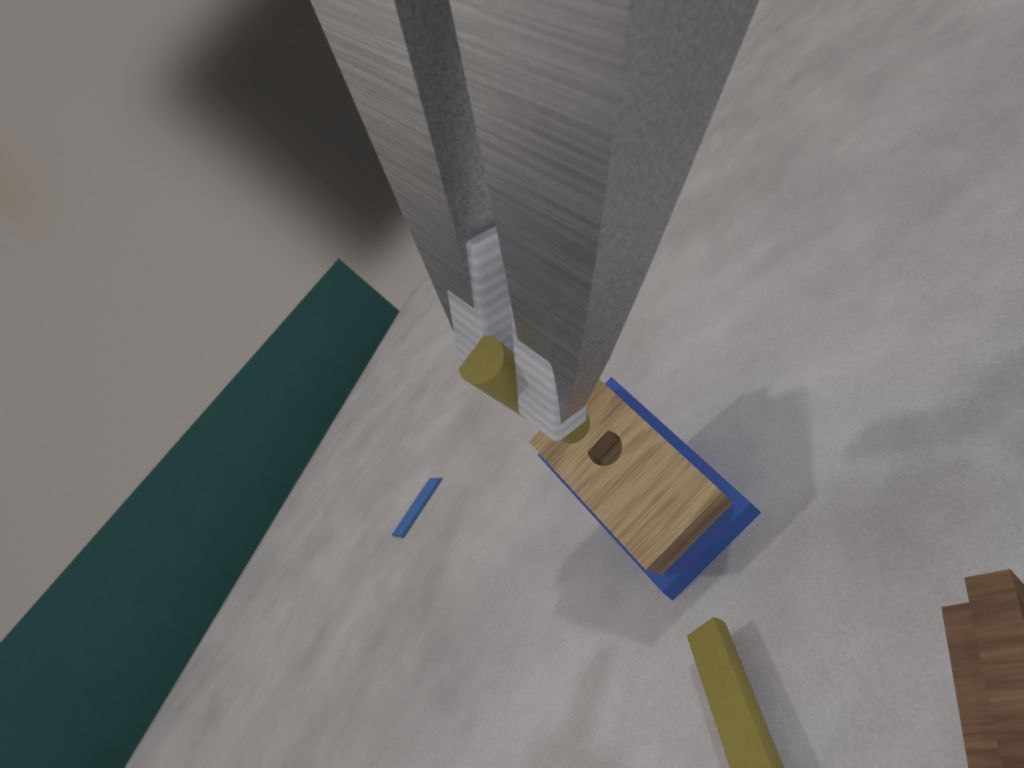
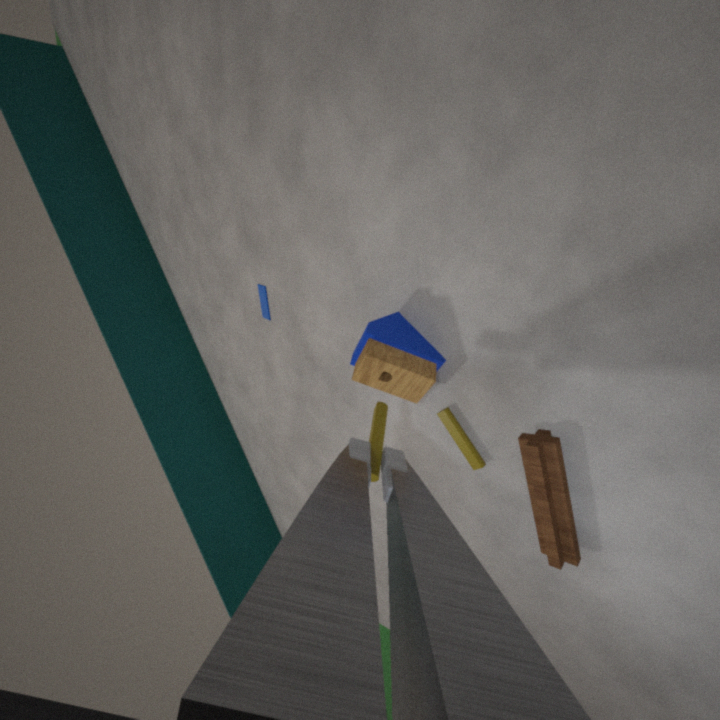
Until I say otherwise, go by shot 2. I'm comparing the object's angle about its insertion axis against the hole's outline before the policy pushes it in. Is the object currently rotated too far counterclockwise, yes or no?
Yes.
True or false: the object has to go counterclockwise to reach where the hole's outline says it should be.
False.
